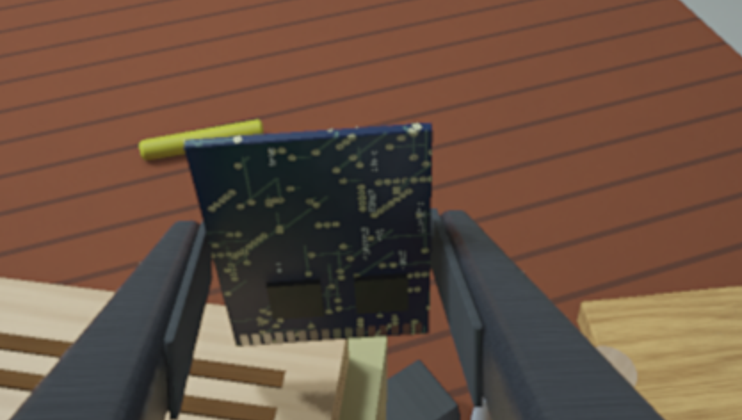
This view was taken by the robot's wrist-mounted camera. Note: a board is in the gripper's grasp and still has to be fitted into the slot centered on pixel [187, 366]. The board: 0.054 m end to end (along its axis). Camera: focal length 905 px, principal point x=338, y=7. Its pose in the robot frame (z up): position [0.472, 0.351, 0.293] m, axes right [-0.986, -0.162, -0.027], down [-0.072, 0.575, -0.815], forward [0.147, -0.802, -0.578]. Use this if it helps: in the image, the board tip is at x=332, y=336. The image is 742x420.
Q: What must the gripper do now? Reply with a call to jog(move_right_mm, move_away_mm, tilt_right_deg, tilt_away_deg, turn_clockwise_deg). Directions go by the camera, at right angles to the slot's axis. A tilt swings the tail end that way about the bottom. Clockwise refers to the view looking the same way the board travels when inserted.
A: jog(-26.1, 5.6, 3, 5, 11)

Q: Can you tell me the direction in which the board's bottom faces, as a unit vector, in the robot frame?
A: [-0.02, -0.11, -0.99]

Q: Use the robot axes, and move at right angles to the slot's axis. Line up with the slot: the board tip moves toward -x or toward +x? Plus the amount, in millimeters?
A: +x, 26.4 mm

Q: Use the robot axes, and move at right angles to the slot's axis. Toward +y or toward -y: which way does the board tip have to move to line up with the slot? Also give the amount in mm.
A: +y, 3.6 mm

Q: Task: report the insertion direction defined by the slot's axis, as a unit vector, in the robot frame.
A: [0.00, 0.00, -1.00]

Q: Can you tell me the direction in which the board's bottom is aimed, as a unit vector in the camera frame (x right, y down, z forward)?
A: [0.06, 0.75, 0.66]

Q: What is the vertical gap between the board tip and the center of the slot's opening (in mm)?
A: 9.3 mm

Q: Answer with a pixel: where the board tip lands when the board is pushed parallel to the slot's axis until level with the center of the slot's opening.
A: x=334, y=367

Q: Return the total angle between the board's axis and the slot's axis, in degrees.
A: 6°
